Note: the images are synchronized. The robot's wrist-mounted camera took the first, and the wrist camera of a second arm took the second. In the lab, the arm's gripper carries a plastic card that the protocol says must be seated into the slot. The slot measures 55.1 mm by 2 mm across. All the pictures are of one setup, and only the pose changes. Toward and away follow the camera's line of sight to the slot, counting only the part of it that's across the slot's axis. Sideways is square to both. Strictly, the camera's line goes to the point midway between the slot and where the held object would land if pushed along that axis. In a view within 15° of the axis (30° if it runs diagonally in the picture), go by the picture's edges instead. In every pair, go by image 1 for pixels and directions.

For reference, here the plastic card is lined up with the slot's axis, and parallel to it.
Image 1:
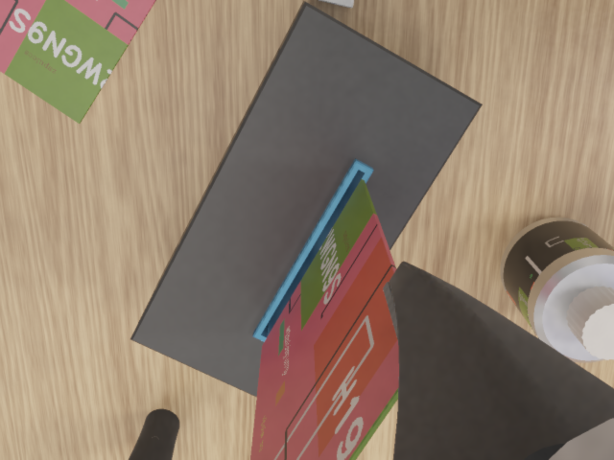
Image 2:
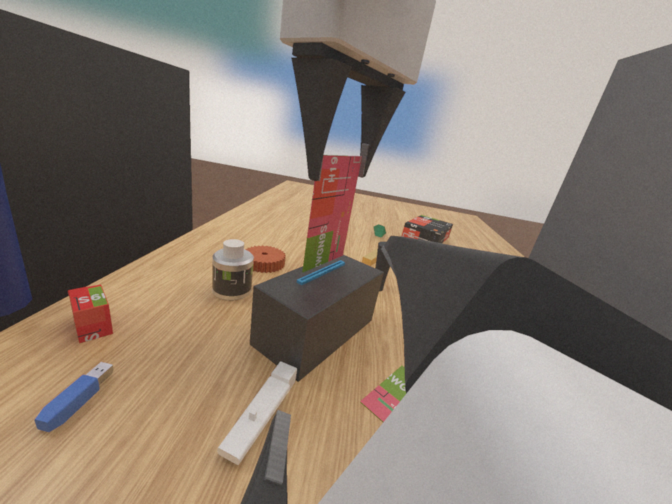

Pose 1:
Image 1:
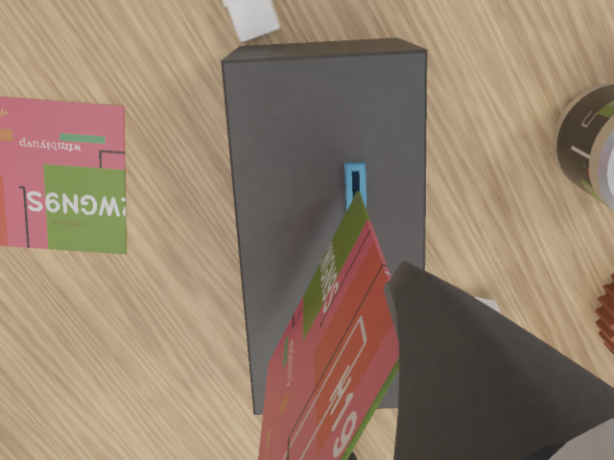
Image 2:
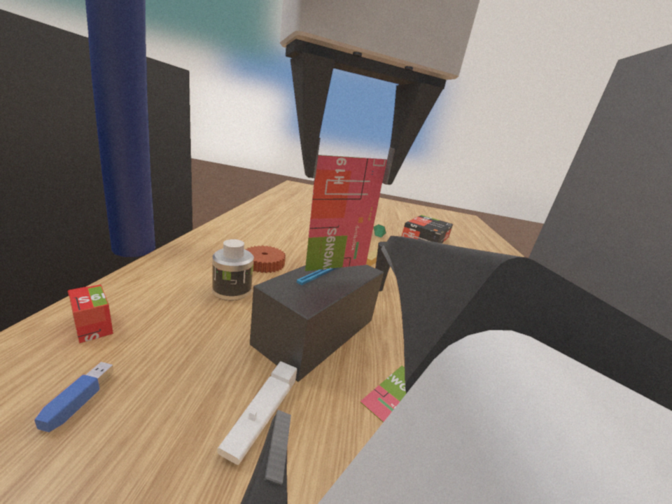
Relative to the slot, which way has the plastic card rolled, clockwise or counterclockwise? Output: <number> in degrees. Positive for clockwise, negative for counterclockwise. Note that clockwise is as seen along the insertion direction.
29

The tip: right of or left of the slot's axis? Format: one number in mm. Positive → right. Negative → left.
-12.7

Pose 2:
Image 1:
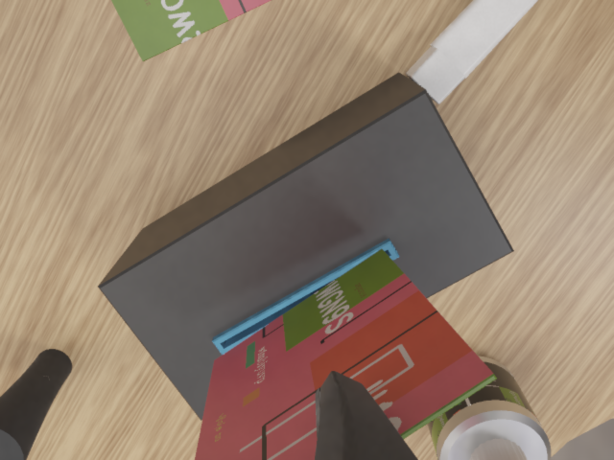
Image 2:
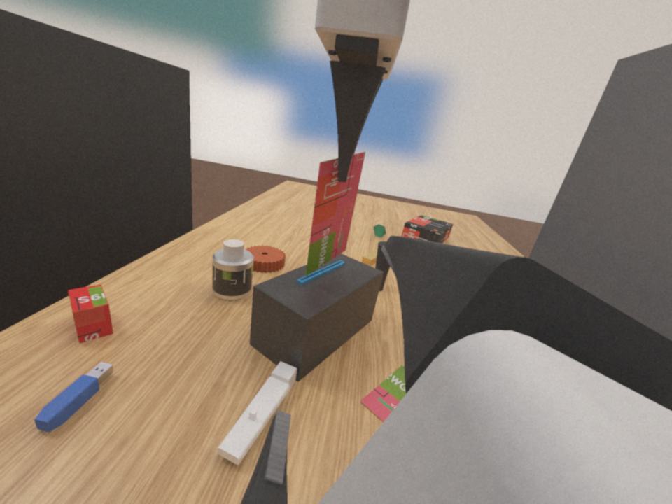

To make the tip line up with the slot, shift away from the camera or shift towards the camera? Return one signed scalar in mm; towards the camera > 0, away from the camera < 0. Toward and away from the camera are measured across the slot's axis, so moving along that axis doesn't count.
-2.2

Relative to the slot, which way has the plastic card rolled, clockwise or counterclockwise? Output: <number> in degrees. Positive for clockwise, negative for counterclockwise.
-2

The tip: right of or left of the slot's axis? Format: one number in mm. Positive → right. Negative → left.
-1.4

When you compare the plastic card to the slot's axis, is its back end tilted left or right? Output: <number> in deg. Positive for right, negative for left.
4

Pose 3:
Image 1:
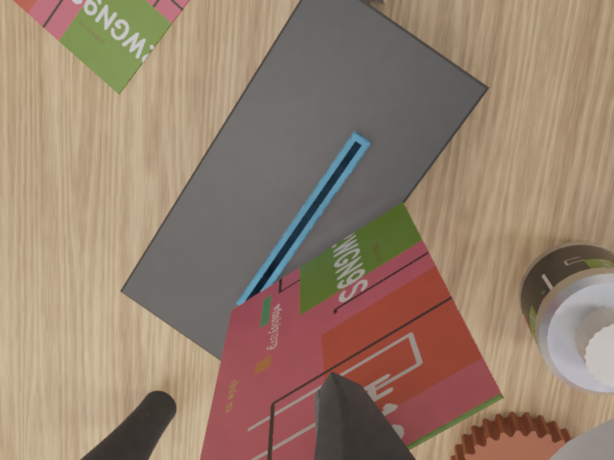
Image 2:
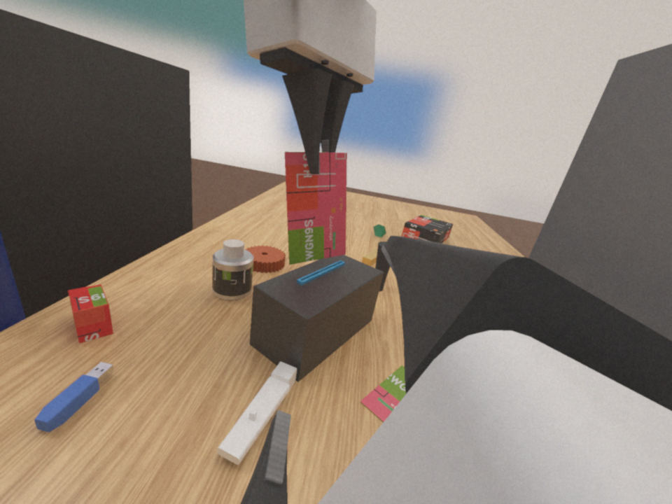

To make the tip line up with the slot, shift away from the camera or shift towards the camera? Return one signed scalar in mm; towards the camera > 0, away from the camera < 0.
3.4

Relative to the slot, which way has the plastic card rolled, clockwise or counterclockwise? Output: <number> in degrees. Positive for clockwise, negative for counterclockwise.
22

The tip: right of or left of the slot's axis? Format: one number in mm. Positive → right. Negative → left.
7.8

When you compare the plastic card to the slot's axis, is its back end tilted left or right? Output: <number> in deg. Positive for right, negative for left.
11

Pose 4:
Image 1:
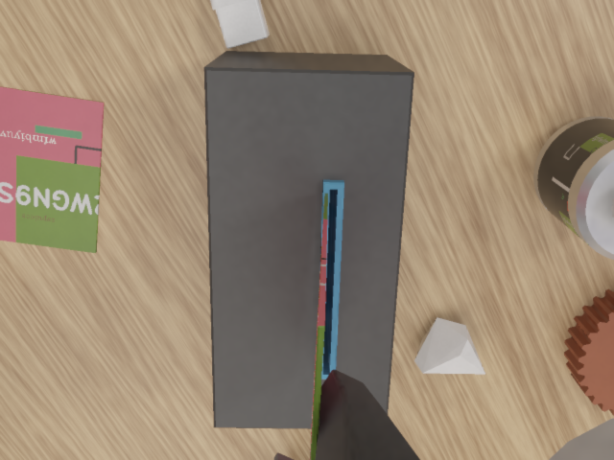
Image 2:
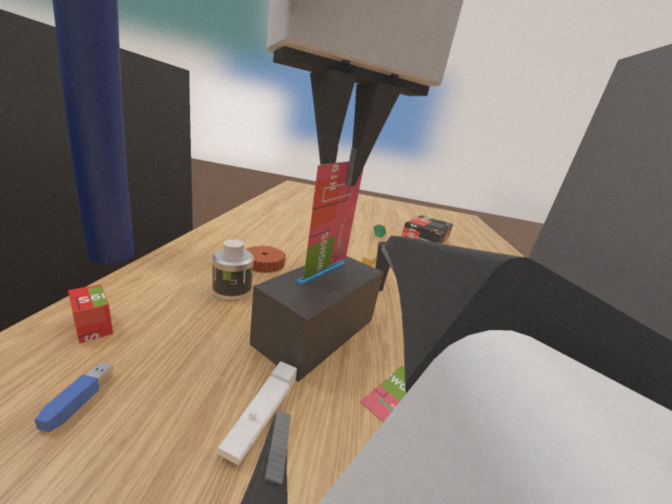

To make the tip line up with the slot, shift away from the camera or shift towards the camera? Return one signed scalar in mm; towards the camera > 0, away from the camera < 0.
-0.3

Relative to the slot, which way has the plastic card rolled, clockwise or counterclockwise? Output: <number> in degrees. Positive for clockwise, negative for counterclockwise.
1

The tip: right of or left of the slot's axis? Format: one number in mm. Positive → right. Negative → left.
-2.6

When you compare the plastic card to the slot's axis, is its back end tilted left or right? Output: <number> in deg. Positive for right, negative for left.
-2
